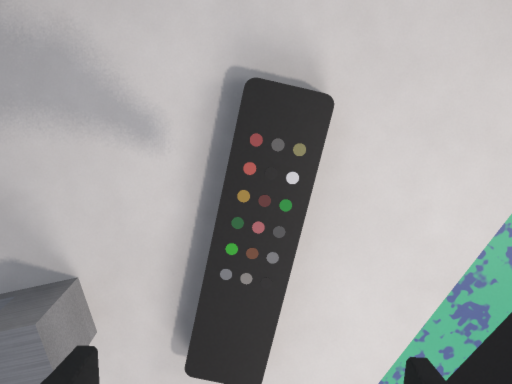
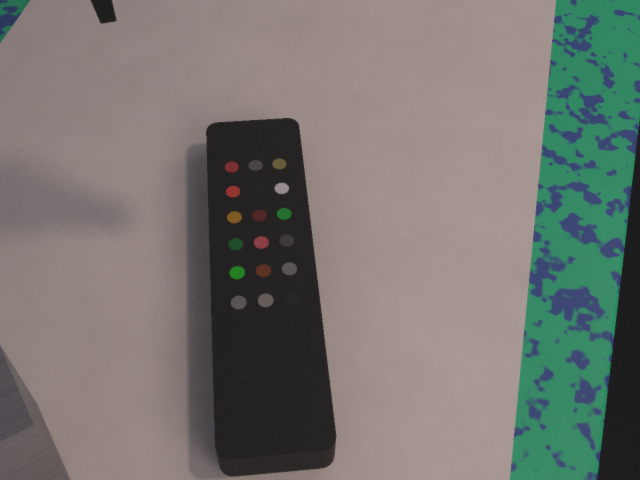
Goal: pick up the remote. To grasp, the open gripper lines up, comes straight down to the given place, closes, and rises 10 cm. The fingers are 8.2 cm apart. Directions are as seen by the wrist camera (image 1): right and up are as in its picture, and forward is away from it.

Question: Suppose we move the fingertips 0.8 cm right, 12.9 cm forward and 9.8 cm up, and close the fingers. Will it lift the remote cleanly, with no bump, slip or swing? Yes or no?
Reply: Yes

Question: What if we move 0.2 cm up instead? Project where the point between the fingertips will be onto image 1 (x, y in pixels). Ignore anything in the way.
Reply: (251, 367)

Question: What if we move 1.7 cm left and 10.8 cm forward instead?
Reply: (218, 289)

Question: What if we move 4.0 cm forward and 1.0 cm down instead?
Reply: (252, 357)

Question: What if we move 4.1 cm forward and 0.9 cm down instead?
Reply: (252, 352)

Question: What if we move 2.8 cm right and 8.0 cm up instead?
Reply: (356, 74)
